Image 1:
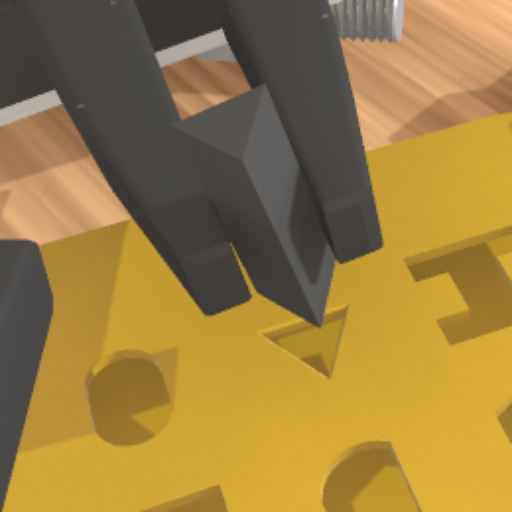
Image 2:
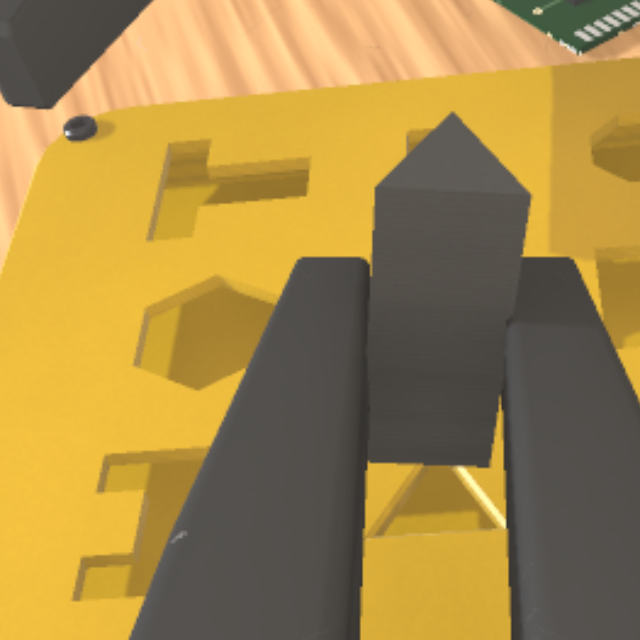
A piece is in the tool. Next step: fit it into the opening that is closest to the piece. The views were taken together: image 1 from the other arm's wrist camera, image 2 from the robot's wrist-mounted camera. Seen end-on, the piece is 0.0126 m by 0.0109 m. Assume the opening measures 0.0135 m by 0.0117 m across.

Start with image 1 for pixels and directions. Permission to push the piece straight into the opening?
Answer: Not yet. Swing the piece's top 10° to the right and 3° away from the viewer, pivoting on its leading end. Then slide it straight in.
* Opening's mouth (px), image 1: [311, 337]
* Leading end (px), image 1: [304, 292]
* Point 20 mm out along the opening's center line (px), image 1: [297, 243]
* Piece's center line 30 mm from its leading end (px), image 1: [237, 148]
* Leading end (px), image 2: [425, 436]
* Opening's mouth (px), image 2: [437, 499]
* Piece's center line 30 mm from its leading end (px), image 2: [449, 204]
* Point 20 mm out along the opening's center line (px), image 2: [412, 370]
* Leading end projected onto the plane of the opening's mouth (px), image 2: [437, 498]
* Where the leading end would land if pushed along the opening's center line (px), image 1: [311, 337]
